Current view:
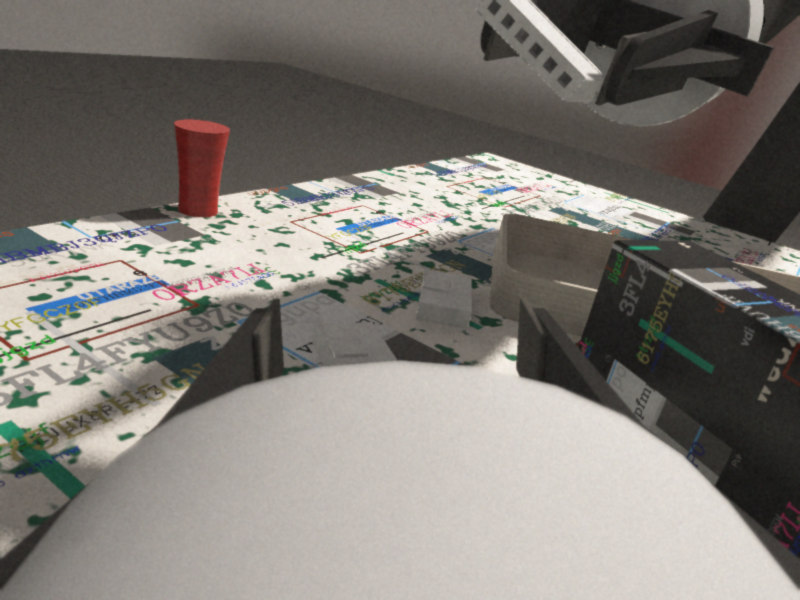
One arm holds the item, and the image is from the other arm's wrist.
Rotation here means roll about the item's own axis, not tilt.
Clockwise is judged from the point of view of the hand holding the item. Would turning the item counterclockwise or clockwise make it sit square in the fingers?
Clockwise

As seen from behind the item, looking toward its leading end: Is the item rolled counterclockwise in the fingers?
Yes
